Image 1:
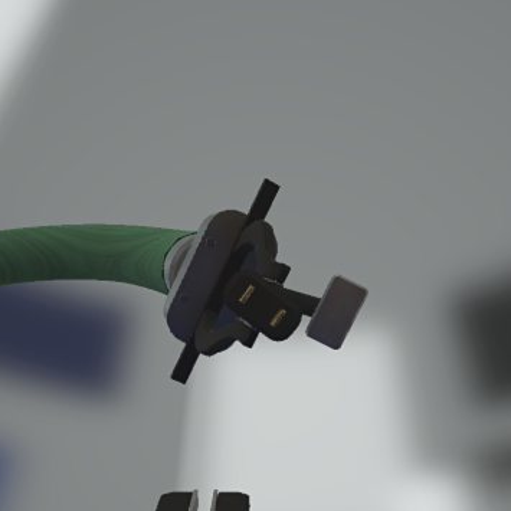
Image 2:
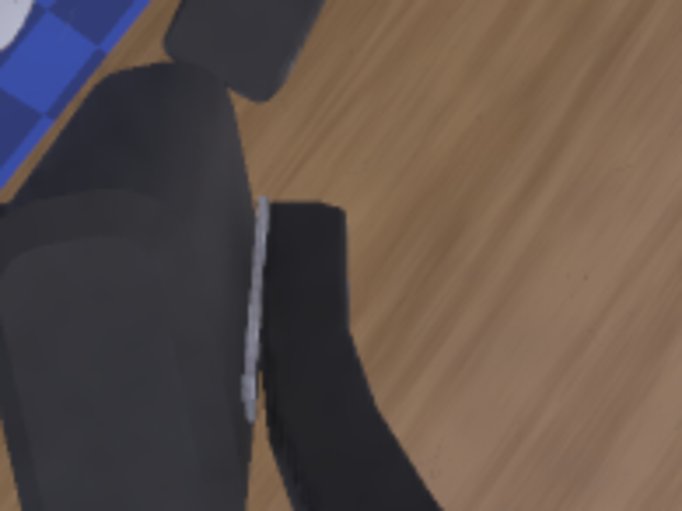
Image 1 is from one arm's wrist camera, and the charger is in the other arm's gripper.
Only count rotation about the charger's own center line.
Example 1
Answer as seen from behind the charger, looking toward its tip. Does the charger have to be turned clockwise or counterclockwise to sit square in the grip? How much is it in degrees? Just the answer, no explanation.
10.8° clockwise
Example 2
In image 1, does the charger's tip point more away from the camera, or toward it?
toward
